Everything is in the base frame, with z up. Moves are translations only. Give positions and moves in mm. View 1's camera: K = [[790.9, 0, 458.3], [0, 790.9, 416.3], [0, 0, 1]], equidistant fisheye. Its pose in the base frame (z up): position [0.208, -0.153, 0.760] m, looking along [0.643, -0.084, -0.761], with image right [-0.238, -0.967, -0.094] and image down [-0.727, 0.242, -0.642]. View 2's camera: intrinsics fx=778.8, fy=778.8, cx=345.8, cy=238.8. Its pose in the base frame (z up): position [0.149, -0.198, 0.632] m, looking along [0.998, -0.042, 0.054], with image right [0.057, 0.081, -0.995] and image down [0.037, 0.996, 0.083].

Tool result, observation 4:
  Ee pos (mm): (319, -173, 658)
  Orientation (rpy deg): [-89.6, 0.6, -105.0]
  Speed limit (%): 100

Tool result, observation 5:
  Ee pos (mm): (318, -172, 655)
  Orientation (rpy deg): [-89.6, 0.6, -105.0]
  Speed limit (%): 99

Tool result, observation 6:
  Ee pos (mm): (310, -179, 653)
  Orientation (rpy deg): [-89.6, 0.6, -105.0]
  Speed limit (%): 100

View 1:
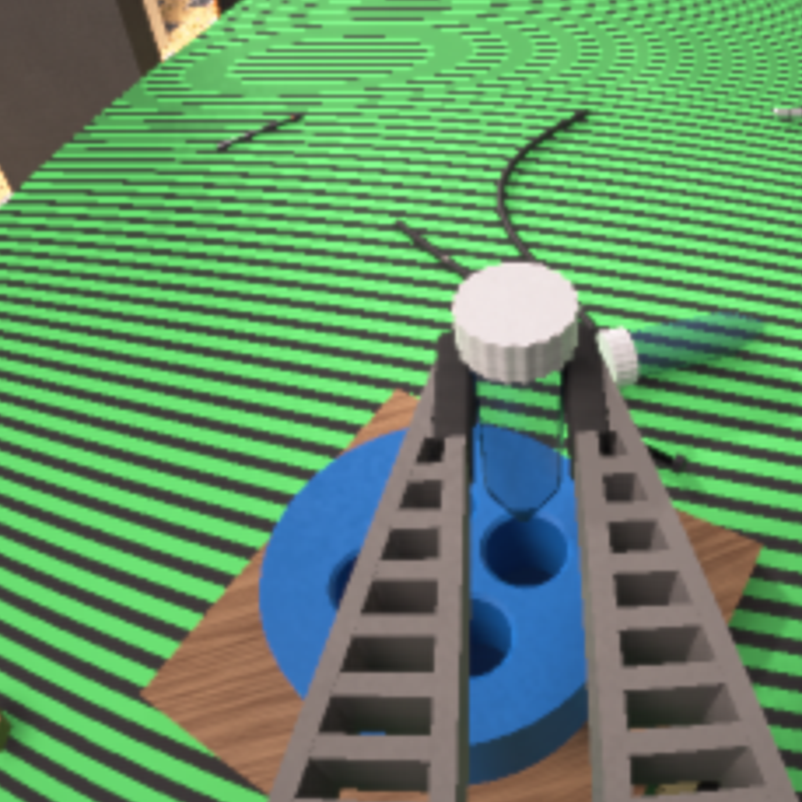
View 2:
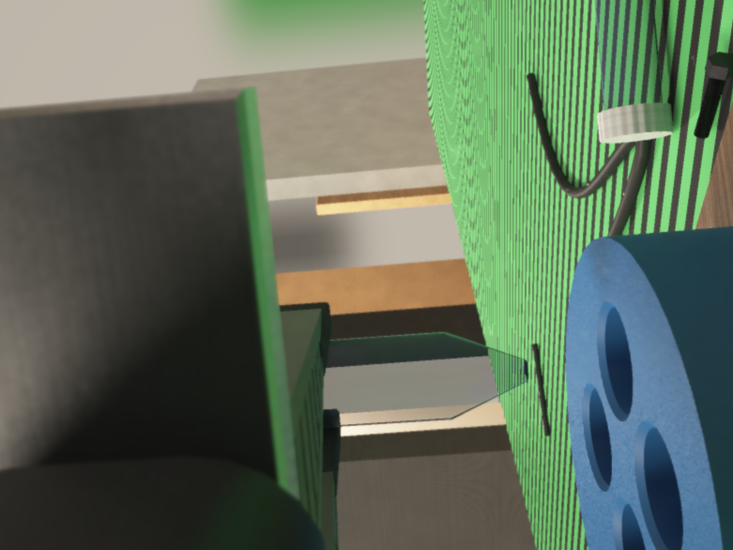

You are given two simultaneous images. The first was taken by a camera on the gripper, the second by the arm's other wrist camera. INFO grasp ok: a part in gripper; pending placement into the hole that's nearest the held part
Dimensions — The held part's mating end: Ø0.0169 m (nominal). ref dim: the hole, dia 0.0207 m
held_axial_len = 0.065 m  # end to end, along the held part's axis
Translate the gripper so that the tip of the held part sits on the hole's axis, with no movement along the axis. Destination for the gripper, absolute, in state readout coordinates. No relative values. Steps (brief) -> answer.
Now at (310, -179, 653)
Move by (1, 0, 0)
x: 310 + 1 = 311
y: -179 + 0 = -179
z: 653 + 0 = 653
=> (311, -179, 653)

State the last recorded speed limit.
100%

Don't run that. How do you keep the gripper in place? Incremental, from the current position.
(0, 0, 0)
